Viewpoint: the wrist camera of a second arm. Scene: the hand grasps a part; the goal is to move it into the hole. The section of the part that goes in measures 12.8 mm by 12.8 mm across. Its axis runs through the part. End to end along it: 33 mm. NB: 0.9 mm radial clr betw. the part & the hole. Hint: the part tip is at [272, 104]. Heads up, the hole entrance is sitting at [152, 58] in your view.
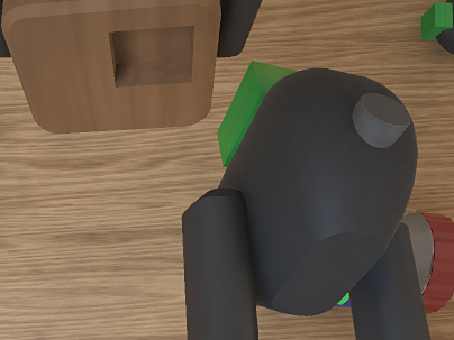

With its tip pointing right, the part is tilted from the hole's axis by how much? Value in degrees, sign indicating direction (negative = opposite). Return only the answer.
-4

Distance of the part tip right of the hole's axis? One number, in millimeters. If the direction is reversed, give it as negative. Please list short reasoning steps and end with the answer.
Tip at [272, 104], hole at [152, 58]
Gap along the axis ≈ 18.6 mm
Pushed straight in, it lands at [261, 9]
Its miss has a component of 112.1 px right
Scale that way ≈ 5.97 px/mm
Offset = 112.1 / 5.97 = 18.8 mm
Answer: 18.8

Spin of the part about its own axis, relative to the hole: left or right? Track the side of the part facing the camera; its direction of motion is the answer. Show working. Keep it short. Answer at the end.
Across its tip, its midline runs from [234, 96] to [309, 112]
Matched to the hole, that would run from [231, 108] to [314, 100]
So it's rolled about 19° right
Answer: Right

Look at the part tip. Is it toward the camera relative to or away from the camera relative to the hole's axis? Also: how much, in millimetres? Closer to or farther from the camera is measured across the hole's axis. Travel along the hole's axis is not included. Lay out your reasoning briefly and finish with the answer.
Tip at [272, 104], hole at [152, 58]
Gap along the axis ≈ 18.6 mm
Pushed straight in, it lands at [261, 9]
Its miss has a component of 31.9 px toward the camera
Scale that way ≈ 4.19 px/mm
Offset = 31.9 / 4.19 = 7.6 mm
Answer: Toward, 7.6 mm

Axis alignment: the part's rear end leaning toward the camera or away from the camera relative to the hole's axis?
Toward

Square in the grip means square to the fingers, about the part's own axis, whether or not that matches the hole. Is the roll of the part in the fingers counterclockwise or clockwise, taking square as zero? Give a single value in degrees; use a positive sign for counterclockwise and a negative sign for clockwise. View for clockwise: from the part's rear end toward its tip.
2
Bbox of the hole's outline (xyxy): [108, 25, 194, 87]
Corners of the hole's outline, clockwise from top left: [108, 32], [194, 25], [191, 82], [115, 87]
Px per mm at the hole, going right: 5.6
